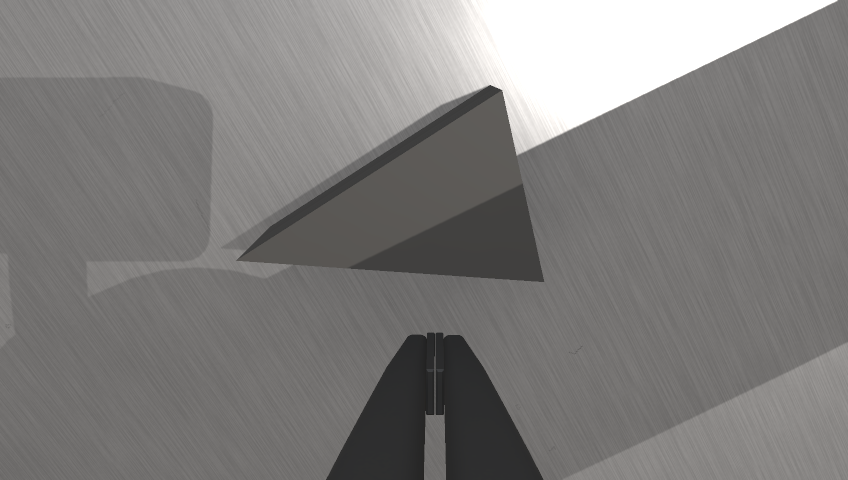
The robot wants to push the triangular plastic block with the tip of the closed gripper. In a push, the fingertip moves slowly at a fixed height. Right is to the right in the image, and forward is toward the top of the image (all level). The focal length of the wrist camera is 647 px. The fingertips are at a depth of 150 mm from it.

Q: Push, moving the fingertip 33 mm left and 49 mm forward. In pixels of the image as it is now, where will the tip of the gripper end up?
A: (280, 140)

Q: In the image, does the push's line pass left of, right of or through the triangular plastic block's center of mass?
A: Left of it

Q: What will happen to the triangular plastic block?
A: It slides, and turns clockwise by about 40° (seen from above).
